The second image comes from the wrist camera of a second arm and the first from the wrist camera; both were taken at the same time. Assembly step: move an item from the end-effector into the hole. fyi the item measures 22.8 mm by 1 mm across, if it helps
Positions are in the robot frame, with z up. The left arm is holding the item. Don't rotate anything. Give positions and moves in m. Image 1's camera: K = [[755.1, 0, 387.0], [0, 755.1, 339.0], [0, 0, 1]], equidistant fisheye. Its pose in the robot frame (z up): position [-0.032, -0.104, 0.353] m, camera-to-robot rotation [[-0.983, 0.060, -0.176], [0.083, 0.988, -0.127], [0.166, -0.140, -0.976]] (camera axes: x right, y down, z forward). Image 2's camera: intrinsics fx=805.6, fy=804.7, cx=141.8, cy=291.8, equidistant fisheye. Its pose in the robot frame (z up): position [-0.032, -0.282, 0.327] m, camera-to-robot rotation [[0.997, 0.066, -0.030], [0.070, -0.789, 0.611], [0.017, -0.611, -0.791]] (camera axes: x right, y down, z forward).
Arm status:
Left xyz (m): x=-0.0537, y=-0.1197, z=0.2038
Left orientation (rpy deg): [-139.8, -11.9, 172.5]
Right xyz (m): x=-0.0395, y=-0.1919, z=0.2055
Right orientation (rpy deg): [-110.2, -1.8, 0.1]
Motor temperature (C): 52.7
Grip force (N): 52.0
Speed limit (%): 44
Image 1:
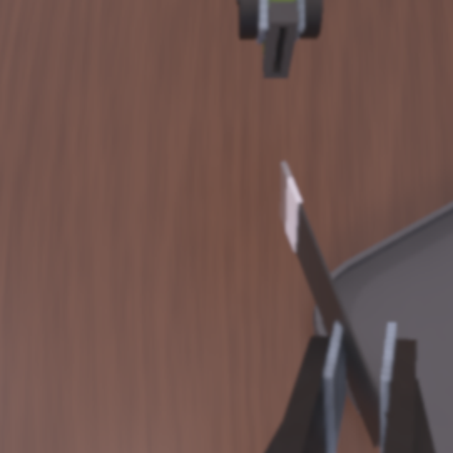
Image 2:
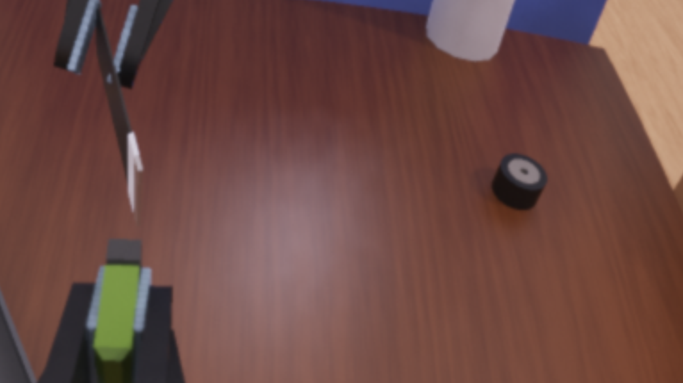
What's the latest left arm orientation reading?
[-139.8, -11.9, 172.5]

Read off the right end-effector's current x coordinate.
-0.0395

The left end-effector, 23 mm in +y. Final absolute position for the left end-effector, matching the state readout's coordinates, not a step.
x=-0.0537, y=-0.0967, z=0.2038
